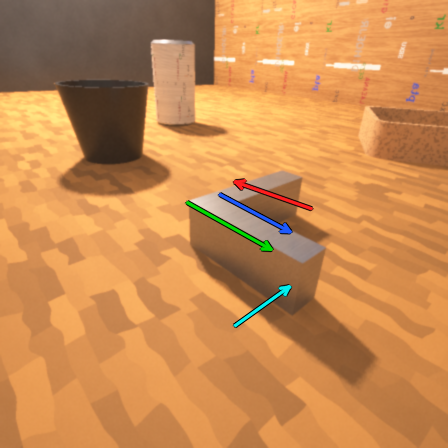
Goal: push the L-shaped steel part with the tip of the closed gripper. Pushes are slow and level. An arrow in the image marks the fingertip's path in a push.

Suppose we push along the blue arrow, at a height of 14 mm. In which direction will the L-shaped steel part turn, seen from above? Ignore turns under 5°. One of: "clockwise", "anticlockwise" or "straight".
clockwise
